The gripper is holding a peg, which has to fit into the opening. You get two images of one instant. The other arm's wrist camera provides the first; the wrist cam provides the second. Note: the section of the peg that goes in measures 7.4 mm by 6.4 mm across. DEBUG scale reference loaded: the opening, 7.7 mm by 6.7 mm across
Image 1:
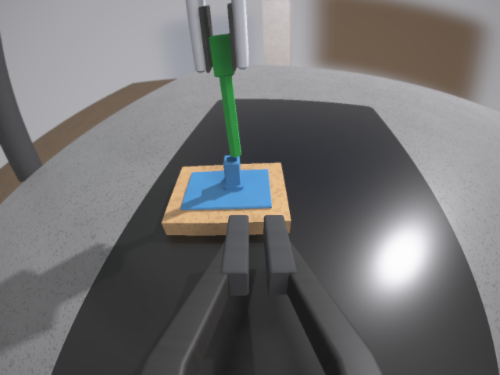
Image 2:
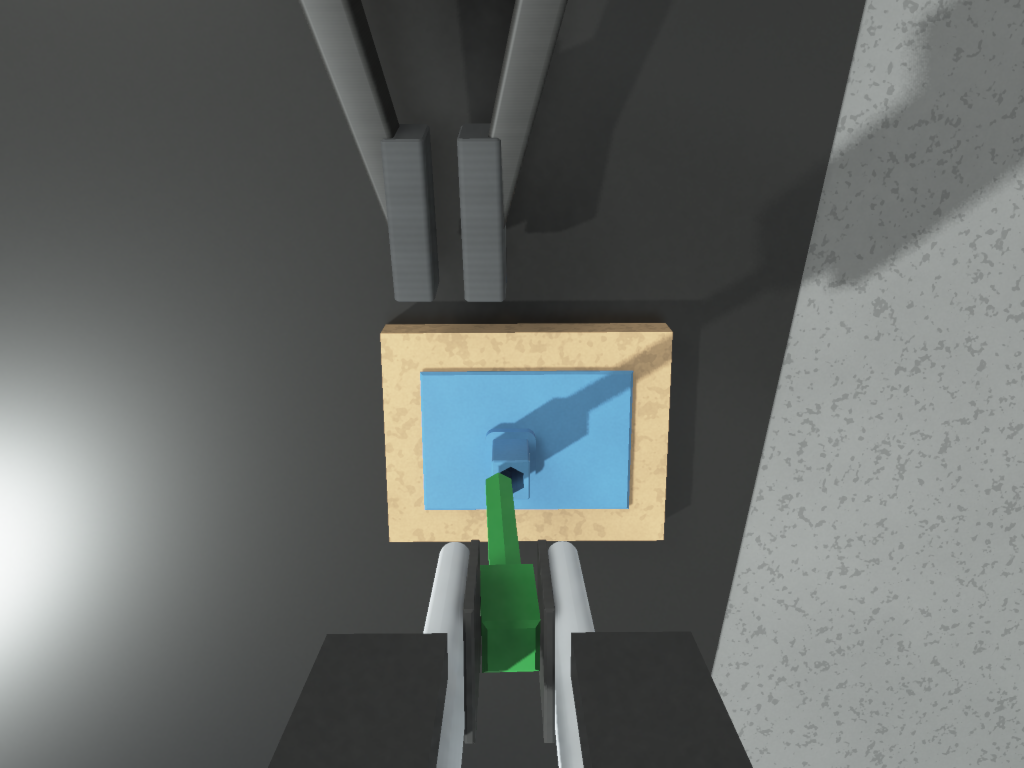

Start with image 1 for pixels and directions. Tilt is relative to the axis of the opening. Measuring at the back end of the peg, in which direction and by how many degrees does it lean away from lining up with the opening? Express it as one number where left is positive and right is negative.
+2°
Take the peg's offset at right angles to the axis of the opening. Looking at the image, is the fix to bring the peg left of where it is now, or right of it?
The fix is to bring it left.
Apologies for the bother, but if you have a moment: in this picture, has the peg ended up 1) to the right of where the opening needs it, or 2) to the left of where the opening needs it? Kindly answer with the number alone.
1
